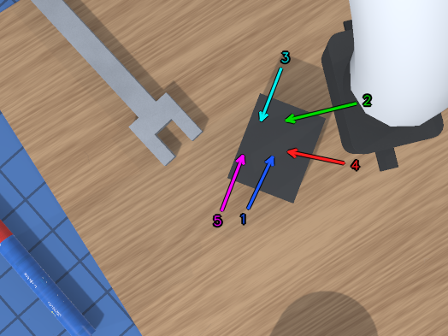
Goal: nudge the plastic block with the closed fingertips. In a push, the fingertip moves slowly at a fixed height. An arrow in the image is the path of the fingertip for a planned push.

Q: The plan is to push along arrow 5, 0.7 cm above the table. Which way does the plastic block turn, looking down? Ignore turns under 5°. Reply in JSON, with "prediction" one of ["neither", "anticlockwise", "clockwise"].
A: {"prediction": "clockwise"}
